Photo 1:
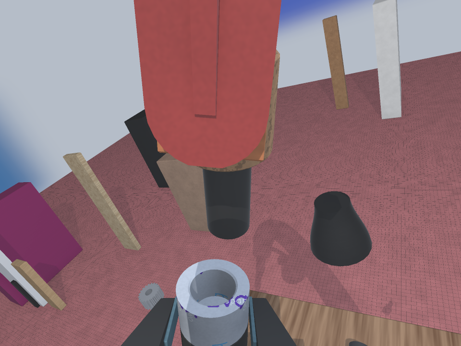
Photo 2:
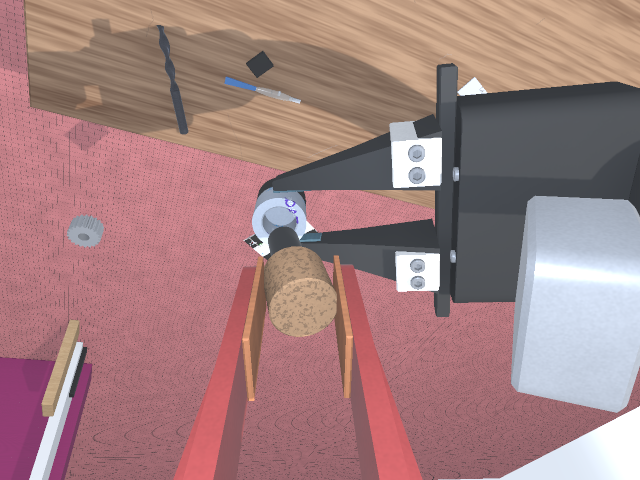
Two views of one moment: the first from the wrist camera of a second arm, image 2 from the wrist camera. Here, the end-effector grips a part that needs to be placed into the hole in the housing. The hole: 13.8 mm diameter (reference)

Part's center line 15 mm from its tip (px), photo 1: (227, 180)
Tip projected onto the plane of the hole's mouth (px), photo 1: (228, 292)
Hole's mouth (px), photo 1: (212, 285)
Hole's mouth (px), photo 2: (279, 223)
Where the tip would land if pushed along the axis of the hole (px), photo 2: (284, 211)
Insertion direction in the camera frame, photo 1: [0.00, 0.90, 0.44]
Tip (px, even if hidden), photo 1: (228, 226)
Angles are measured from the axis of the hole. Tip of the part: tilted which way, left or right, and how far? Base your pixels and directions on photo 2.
10° to the left
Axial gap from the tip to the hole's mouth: 0.0235 m
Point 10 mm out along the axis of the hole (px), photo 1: (212, 259)
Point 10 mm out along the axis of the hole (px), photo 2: (278, 234)
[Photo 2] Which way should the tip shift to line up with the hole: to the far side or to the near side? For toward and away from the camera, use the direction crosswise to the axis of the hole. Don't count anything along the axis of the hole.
Far side
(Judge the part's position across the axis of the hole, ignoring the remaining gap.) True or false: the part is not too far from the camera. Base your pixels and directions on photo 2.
True
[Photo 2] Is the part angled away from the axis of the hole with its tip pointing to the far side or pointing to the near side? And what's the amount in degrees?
Far side, 1 degree
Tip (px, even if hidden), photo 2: (282, 238)
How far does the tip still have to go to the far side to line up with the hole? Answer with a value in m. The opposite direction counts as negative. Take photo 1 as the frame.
0.0031
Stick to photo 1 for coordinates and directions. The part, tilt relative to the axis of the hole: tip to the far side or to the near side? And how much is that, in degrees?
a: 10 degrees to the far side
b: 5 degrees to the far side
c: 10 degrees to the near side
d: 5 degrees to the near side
a
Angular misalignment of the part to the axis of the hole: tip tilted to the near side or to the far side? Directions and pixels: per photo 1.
Far side
